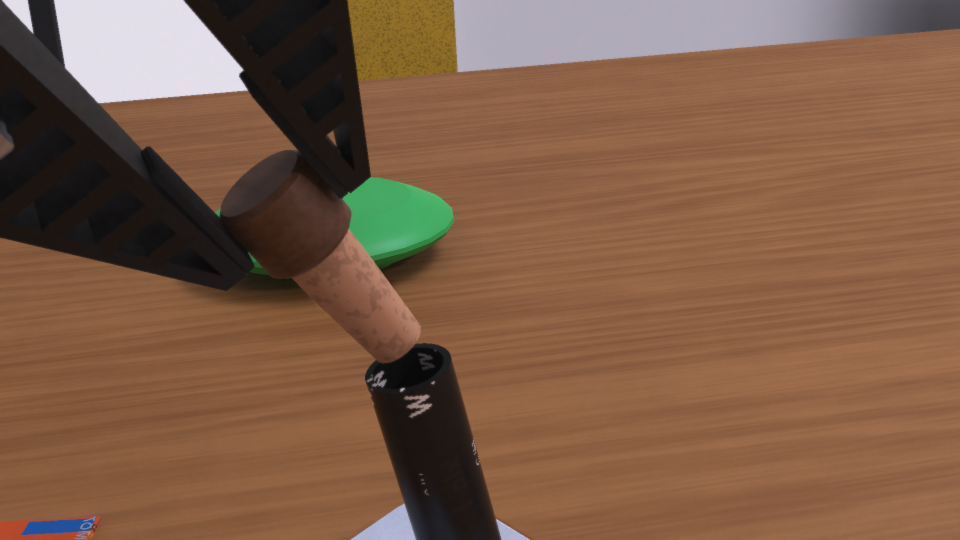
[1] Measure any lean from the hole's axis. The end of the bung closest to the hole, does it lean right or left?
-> It leans right.

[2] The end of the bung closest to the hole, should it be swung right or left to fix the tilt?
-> It should be swung left.

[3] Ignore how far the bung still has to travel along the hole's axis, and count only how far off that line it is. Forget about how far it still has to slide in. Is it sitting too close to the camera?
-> No

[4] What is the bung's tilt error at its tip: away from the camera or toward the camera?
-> The tip is off by 3.0° away from the camera.

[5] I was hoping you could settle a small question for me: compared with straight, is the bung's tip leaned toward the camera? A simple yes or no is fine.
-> No
